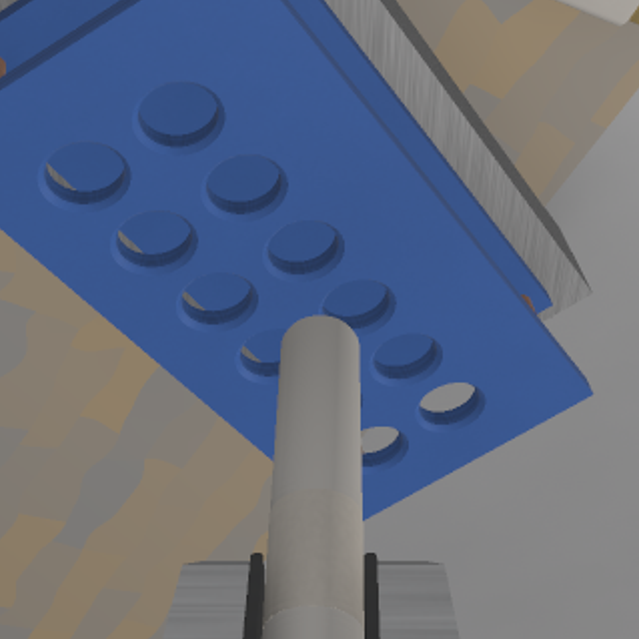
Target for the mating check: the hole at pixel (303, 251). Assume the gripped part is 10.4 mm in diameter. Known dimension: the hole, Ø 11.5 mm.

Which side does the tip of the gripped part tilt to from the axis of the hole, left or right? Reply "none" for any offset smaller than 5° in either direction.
Right
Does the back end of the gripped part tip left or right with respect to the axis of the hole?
Left
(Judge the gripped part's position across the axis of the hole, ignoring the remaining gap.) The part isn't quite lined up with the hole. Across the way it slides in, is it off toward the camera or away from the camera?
toward
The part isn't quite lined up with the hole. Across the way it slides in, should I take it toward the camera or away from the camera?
away
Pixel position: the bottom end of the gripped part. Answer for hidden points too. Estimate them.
(320, 340)
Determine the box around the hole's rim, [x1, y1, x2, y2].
[268, 224, 339, 278]
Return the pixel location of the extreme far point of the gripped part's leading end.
(324, 363)
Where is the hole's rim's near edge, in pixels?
(299, 225)
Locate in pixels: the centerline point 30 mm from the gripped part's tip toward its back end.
(314, 570)
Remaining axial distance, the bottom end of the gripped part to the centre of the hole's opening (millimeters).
24 mm
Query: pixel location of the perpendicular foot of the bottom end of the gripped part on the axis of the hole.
(326, 380)
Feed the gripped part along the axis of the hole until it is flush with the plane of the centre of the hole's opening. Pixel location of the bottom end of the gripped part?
(297, 214)
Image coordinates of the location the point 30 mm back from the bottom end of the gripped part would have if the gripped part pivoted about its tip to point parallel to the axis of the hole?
(360, 564)
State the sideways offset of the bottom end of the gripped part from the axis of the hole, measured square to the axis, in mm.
8 mm
